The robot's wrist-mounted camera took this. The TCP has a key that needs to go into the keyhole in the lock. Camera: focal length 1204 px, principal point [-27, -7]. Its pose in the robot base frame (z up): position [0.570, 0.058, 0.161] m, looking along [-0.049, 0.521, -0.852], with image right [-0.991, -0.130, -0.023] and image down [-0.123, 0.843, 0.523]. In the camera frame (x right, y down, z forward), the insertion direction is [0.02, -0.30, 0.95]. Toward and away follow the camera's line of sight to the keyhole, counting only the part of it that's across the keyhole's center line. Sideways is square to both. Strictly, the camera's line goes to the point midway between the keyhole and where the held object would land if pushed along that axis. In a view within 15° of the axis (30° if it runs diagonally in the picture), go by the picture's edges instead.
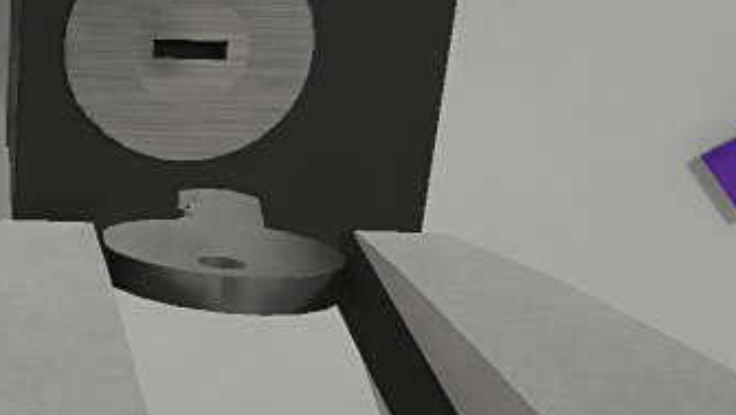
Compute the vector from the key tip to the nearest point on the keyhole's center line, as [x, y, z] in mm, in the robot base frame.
[1.7, -9.6, -2.5]
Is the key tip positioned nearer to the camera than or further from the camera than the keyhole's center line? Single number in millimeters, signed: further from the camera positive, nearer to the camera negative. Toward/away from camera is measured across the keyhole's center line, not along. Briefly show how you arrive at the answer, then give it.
Leading end at [216, 197], keyhole at [190, 49]
Gap along the axis ≈ 19.4 mm
Pushed straight in, it lands at [189, 125]
Its miss has a component of 70.7 px further from the camera
Scale that way ≈ 7.54 px/mm
Offset = 70.7 / 7.54 = 9.4 mm
Final answer: 9.4
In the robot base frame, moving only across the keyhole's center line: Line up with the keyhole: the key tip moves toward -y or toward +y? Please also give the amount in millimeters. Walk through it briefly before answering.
Move to the right ≈ 3.7 mm, along [-0.85, -0.51, -0.10]
Move further from the camera ≈ -9.4 mm, along [-0.52, 0.83, 0.22]
y: 3.7 × -0.51 + -9.4 × 0.83 = -9.7 mm
Final answer: -y, 9.7 mm
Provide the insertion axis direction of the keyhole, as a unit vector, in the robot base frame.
[-0.03, 0.24, -0.97]
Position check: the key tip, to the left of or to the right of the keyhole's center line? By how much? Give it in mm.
left, 3.7 mm
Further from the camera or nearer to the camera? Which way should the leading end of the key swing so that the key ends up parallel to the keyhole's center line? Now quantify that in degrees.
nearer, 19 degrees
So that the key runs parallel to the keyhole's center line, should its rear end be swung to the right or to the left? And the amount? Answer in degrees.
right, 3 degrees
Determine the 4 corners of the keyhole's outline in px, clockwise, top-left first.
[153, 38], [228, 41], [226, 60], [152, 57]
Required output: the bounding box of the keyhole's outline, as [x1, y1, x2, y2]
[152, 38, 228, 60]
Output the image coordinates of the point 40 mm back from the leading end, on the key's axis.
[220, 293]
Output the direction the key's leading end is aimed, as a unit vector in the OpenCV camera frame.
[0.19, -0.01, 0.98]
